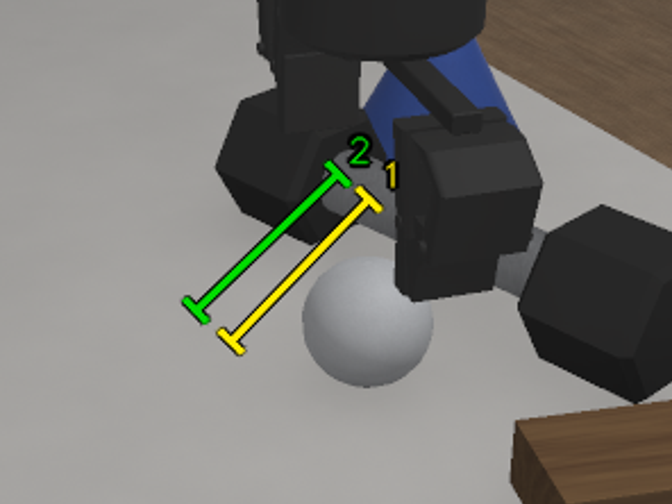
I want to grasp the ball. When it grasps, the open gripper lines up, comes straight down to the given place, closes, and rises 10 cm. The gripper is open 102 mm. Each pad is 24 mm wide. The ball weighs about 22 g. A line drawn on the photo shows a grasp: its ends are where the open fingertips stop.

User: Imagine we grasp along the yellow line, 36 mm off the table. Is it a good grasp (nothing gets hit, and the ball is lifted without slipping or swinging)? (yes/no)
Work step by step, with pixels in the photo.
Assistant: Open fingertips: (231, 341) and (368, 199)
Way in: clear.
The fingers overlap it by 3 mm from their tips.
They meet a corner or a slope.
That's too steep for friction to hold.
Answer: no
